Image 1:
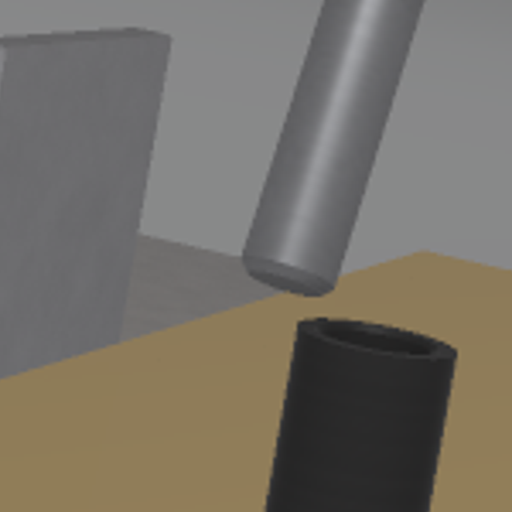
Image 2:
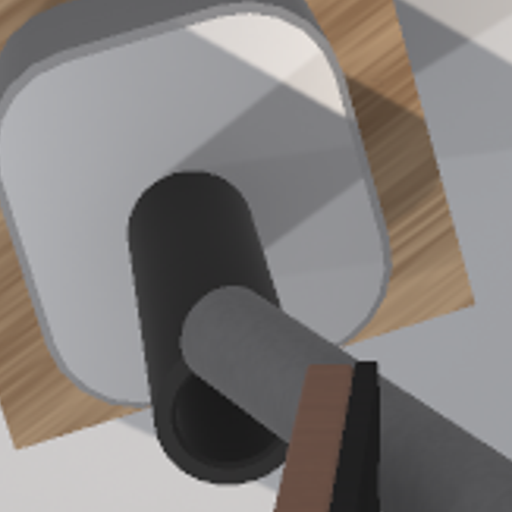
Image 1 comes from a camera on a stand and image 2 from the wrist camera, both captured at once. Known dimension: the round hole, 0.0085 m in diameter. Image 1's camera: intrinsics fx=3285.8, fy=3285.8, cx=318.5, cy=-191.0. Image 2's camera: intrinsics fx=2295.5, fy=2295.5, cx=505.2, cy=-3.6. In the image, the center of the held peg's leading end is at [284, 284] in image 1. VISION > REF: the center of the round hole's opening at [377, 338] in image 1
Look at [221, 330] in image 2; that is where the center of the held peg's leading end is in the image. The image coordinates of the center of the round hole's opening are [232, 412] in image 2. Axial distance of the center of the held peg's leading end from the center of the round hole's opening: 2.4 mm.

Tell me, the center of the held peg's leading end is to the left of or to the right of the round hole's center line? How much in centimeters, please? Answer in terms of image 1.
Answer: Left, 0.74 cm

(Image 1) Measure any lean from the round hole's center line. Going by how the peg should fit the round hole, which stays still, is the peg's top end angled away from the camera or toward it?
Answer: The top end is angled 20 degrees away from the camera.

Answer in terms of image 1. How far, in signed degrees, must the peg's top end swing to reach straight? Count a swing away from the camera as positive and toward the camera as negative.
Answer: -20°

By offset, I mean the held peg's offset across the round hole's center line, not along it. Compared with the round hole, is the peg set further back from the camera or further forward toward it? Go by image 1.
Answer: Further back

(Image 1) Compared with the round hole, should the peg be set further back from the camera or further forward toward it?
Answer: Further forward
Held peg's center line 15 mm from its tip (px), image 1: [344, 95]
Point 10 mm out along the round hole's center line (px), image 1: [401, 204]
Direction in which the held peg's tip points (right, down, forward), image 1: [-0.30, 0.90, -0.31]
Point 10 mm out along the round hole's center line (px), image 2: [244, 465]
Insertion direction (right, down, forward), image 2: [-0.20, -0.21, 0.96]
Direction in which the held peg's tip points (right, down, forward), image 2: [-0.54, -0.19, 0.82]
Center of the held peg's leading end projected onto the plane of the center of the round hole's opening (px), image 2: [218, 319]
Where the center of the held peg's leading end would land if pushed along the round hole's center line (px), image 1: [278, 316]

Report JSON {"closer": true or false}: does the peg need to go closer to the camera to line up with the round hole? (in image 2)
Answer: {"closer": false}

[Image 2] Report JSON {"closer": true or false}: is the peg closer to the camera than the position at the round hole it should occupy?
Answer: {"closer": true}
